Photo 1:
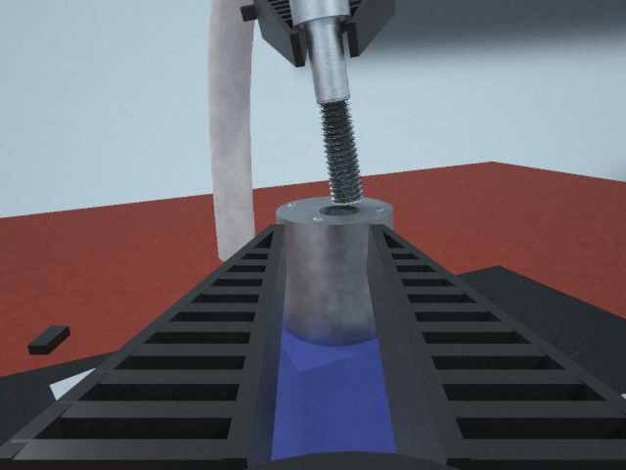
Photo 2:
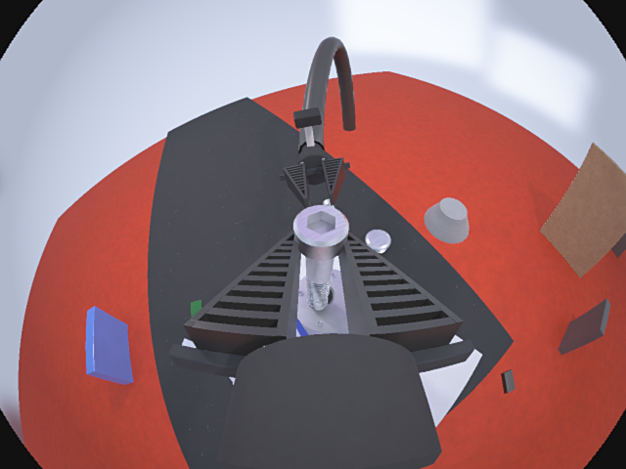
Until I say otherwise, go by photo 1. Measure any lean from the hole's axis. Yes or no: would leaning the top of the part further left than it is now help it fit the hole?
no
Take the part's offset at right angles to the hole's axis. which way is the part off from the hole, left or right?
right
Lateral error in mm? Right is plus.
5.1 mm
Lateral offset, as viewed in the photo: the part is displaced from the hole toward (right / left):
Right
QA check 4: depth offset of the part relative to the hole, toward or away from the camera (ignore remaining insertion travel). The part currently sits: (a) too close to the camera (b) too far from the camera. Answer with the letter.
b
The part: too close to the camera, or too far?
Too far
